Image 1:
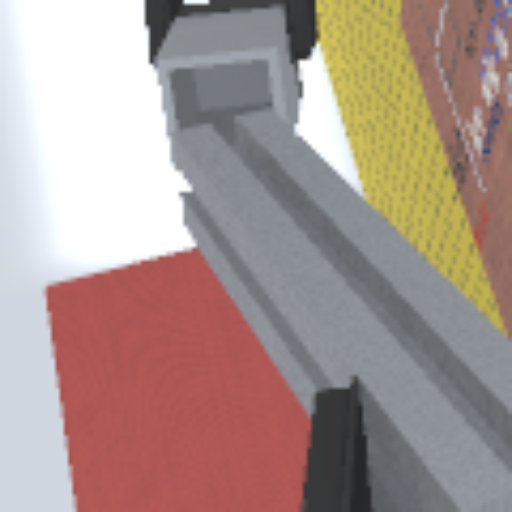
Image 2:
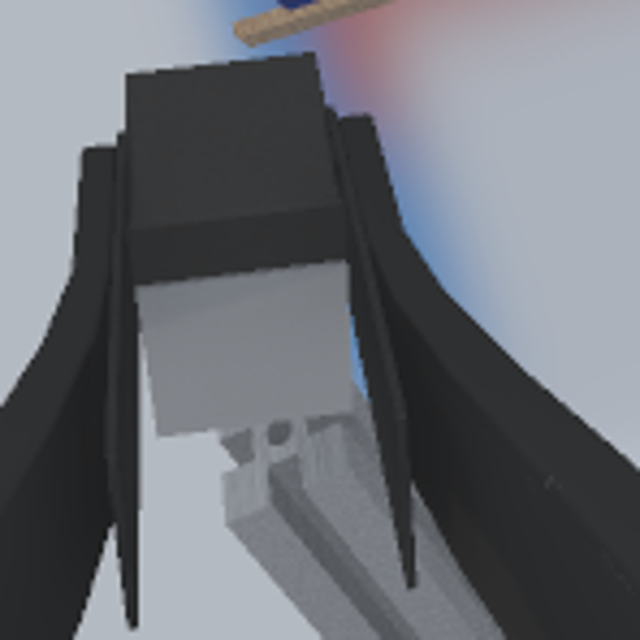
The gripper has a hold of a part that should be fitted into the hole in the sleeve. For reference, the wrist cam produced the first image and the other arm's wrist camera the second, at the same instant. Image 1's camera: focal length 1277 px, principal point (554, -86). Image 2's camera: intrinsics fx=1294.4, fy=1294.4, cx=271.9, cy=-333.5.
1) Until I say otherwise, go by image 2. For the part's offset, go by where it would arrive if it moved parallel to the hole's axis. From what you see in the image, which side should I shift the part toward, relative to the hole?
The left
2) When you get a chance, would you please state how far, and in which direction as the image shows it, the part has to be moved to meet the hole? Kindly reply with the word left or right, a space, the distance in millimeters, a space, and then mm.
left 2.5 mm
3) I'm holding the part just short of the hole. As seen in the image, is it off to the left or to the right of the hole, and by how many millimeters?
To the right, 2.5 mm
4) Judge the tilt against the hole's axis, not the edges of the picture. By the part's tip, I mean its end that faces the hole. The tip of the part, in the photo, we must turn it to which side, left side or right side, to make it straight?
right
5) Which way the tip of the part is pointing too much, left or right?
It points too much to the left.
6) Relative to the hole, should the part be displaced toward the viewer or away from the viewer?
Toward the viewer
